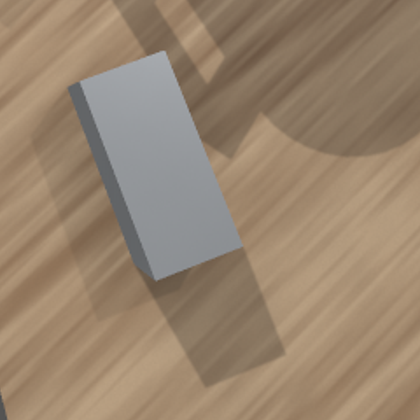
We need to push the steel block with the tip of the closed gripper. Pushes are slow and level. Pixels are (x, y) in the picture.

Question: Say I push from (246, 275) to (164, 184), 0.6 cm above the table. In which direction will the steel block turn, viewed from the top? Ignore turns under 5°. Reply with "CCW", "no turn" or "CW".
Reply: no turn
